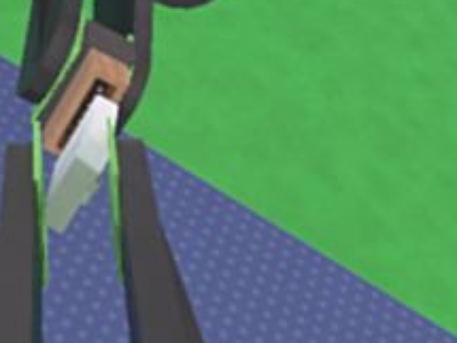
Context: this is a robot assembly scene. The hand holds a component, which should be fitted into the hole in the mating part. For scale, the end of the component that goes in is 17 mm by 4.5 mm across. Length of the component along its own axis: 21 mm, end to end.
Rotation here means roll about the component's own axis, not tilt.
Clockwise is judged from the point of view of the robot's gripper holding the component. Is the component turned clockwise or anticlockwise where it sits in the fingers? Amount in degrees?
clockwise, 31.7°

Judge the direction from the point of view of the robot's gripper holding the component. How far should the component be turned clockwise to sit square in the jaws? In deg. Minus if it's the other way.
-31.7
